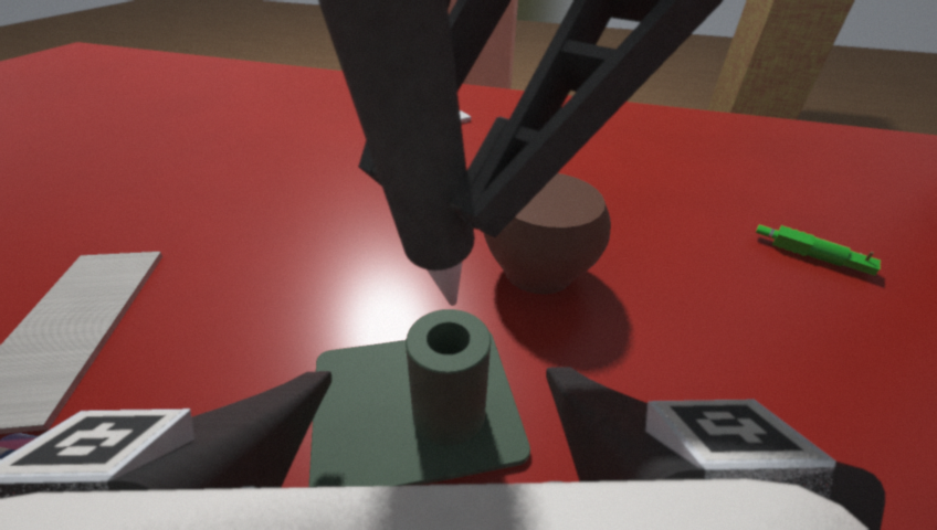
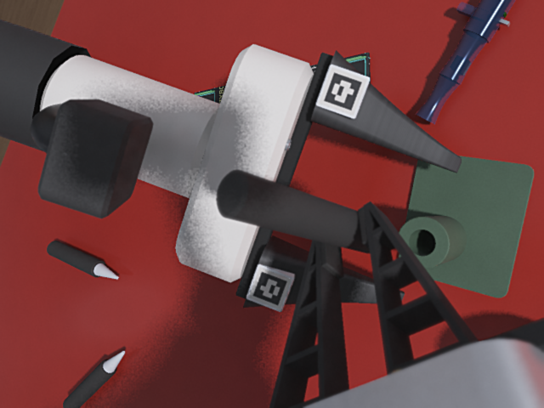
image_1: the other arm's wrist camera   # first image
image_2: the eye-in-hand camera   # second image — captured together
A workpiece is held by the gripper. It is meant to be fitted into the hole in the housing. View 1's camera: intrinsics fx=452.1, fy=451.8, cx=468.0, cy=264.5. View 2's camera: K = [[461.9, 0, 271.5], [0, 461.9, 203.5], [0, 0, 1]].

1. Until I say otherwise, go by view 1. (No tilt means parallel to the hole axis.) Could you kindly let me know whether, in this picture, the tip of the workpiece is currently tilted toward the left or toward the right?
The tip is tilted toward the right.
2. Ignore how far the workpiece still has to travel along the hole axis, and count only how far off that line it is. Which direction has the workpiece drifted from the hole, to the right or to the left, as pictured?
It has drifted to the right.
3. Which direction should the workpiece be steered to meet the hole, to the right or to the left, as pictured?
It should be steered to the left.
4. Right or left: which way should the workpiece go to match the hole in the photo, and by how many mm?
Left, 1 mm
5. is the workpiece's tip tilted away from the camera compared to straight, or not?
yes
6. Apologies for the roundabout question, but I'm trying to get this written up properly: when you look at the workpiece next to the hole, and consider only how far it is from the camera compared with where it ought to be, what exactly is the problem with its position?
It's too close to the camera
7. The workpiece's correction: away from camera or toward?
Away from the camera.
